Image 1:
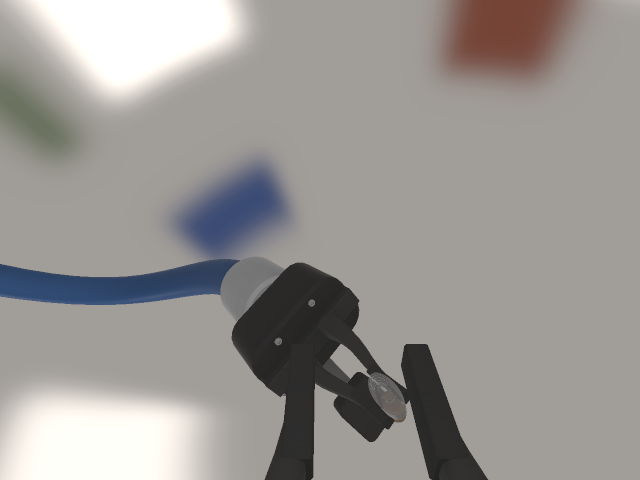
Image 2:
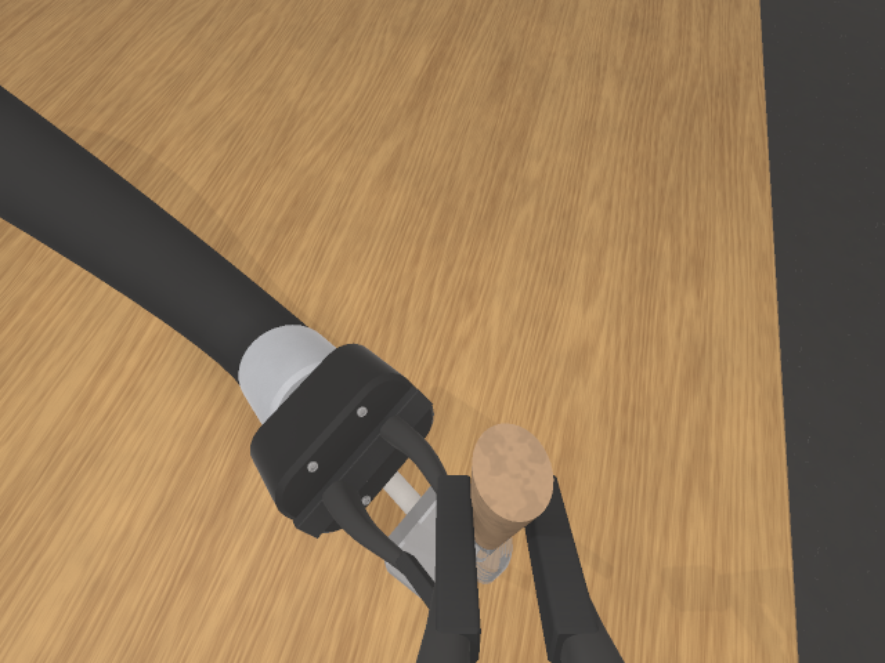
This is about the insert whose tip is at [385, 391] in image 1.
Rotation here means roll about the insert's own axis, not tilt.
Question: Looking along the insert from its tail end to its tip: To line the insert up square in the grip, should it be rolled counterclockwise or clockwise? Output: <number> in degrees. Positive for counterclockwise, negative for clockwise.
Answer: -11

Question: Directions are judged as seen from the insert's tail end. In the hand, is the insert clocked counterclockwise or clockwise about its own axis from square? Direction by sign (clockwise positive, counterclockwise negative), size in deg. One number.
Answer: -11

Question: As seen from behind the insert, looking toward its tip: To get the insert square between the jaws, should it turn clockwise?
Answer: Yes

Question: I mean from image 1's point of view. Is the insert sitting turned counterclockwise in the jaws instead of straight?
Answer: No
